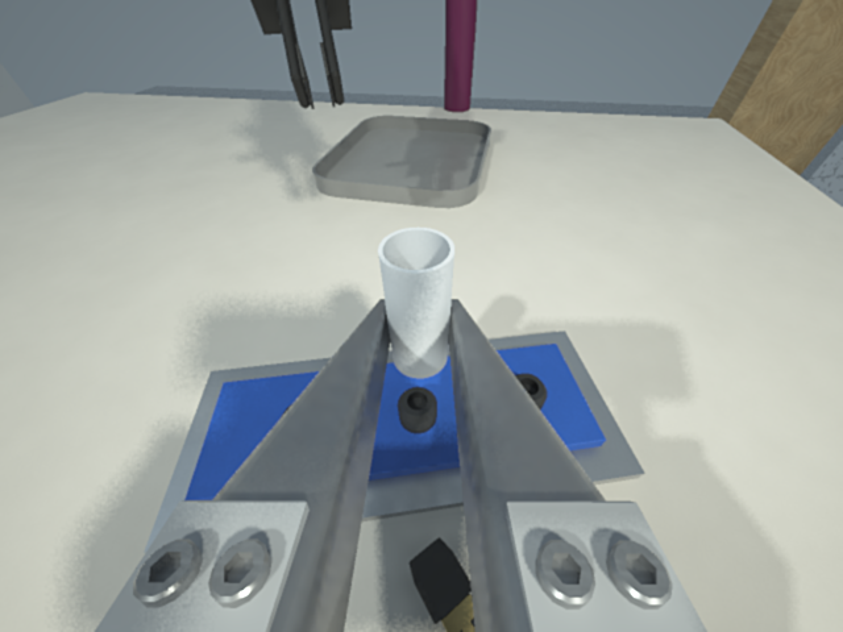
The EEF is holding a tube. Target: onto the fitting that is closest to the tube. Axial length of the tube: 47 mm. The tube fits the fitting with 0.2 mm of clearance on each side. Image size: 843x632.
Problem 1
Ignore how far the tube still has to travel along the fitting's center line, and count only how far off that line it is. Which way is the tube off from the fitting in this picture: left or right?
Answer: right

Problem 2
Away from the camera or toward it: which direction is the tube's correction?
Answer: Toward the camera.

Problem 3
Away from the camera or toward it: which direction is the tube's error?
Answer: Away from the camera.

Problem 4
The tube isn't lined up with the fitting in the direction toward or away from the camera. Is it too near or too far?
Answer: Too far
